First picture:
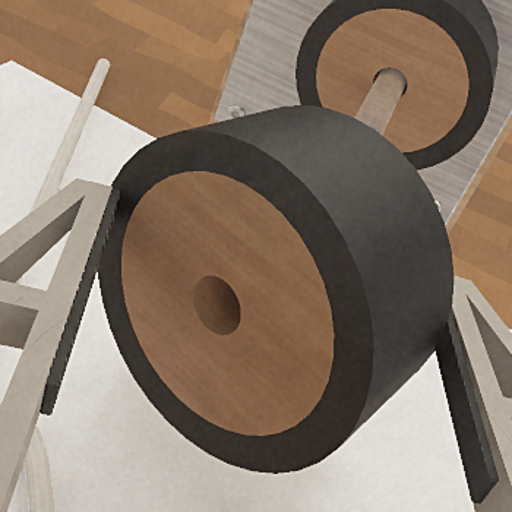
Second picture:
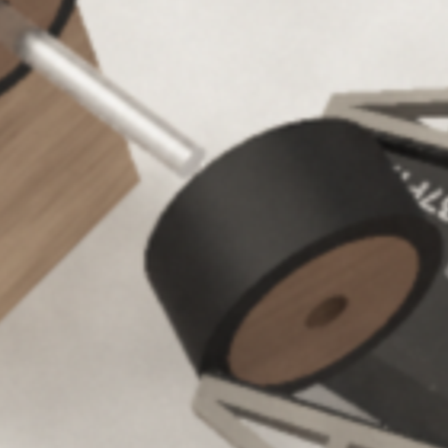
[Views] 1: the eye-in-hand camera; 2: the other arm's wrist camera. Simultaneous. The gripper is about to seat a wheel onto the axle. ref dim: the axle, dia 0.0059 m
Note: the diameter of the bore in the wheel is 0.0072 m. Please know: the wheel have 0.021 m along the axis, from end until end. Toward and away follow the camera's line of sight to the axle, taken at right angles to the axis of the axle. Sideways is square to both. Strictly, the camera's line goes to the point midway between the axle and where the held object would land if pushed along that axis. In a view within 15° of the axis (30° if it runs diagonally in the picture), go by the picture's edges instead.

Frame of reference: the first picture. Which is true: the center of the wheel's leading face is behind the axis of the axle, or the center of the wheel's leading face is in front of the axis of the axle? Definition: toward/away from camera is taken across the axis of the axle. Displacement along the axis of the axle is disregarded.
Behind
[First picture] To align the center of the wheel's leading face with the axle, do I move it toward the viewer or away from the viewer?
Toward
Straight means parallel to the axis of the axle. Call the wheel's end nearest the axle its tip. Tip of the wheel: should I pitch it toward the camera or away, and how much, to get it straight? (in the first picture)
Toward, 4°
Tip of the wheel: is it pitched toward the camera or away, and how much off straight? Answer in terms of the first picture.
Away, 4°
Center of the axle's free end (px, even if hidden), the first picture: (334, 193)
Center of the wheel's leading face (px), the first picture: (315, 251)
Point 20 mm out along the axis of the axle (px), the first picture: (296, 267)
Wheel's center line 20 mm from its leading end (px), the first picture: (221, 303)
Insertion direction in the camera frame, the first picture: [0.31, -0.44, 0.84]
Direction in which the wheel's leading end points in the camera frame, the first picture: [0.58, -0.20, 0.79]
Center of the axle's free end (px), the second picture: (192, 163)
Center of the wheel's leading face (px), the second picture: (264, 208)
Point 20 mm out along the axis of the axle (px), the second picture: (286, 233)
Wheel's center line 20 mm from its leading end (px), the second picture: (324, 307)
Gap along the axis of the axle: 14 mm
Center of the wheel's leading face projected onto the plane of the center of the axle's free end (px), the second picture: (199, 160)
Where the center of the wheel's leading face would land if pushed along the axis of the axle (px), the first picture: (339, 201)
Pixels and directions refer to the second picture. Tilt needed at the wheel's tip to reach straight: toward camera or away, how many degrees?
Toward, 11°
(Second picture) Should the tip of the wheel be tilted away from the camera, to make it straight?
No
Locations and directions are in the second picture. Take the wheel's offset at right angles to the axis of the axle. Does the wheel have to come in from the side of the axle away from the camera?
Yes
